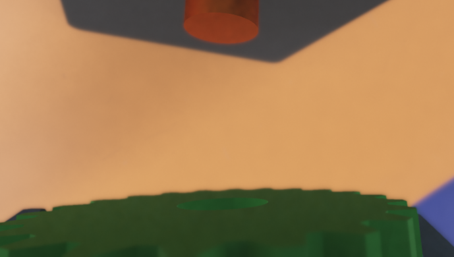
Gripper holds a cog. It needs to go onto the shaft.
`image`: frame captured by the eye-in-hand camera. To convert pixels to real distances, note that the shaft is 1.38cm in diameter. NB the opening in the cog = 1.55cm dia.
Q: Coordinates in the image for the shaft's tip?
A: (221, 29)
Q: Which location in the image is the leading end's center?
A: (223, 203)
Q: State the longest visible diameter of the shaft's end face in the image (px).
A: 75 px
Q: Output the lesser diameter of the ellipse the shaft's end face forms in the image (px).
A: 30 px
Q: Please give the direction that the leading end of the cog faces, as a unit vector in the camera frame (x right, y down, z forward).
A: [-0.03, -0.98, 0.20]
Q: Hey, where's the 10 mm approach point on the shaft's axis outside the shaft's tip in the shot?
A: (219, 81)
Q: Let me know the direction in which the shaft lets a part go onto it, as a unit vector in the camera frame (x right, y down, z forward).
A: [0.01, -0.98, 0.20]
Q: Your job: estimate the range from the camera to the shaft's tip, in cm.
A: 6.0 cm
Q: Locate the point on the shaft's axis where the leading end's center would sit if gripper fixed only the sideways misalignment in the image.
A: (213, 204)
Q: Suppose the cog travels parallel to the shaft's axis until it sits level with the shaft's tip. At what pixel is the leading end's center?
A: (230, 33)
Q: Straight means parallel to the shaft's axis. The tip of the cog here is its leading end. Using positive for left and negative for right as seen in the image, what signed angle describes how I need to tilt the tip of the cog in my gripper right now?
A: -2°
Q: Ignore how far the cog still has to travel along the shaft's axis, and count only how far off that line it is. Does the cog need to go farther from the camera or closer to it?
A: Closer to the camera, by 1 mm.
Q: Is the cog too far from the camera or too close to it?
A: Too far from the camera, by 1 mm.
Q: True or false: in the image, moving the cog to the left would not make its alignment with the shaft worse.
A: True
